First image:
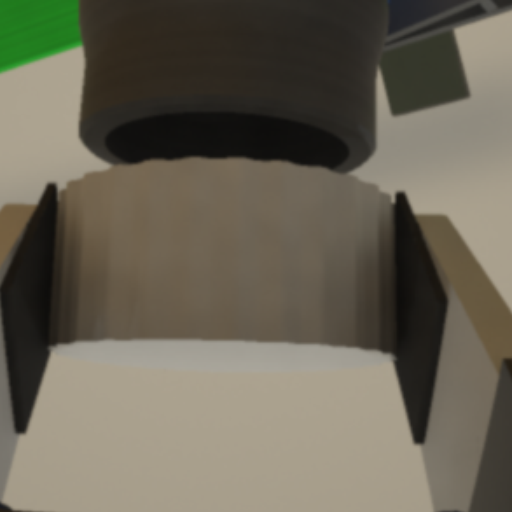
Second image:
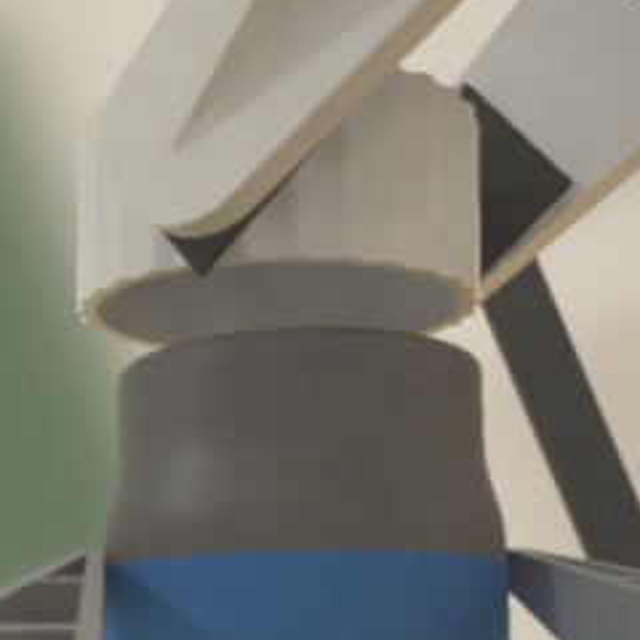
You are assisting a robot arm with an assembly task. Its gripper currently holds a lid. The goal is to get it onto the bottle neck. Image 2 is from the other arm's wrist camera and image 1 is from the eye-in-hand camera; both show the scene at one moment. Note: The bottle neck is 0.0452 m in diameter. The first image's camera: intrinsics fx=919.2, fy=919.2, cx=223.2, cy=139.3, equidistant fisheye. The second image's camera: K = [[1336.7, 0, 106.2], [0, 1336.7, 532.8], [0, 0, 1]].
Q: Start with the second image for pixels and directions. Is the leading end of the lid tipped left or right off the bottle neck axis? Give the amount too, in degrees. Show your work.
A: Leading end at (275, 313)
10 mm back along its center line: (275, 237)
If it were straight, that would be at (273, 238)
The difference has a component of 1.2 px right
At about 7.82 px/mm, that's 1.2 / 7.82 = 0.2 mm
Its tail end leans asin(0.2 / 10) = 1° that way, so its leading end points left
Answer: 1 deg left

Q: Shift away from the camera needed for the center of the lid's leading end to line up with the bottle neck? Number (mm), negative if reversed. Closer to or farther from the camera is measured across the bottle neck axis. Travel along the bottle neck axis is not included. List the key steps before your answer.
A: The second image: leading end at (275, 313), bottle neck at (296, 373)
The first image: leading end at (225, 208), bottle neck at (226, 151)
Let g be the gap along the axis, d the offset away from the second image's camera, and s the offset to the right in the second image
s ≈ -2.5 mm
In the second image it looks 7.7 mm out along the axis: 0.97 g - 0.23 d = 7.7
In the first image it looks 0.3 mm across the axis (right is positive): -0.87 d - 0.49 s = 0.3
Solving: g = 8.2 mm, d = 1.1 mm
Answer: -1.1

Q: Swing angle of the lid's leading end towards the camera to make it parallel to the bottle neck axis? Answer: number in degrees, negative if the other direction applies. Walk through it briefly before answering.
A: Leading end at (275, 313)
10 mm back along its center line: (275, 237)
If it were straight, that would be at (273, 238)
The difference has a component of 0.9 px towards the camera
At about 2.59 px/mm, that's 0.9 / 2.59 = 0.3 mm
Its tail end leans asin(0.3 / 10) = 2° that way, so its leading end points away from the camera
Answer: 2
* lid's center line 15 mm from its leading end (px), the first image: (223, 306)
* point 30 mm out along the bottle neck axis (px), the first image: (217, 350)
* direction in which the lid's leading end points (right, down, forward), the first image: [0.03, -0.95, 0.32]
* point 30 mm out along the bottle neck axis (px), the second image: (291, 145)
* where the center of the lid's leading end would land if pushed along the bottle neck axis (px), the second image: (276, 376)
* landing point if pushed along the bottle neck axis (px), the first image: (228, 156)
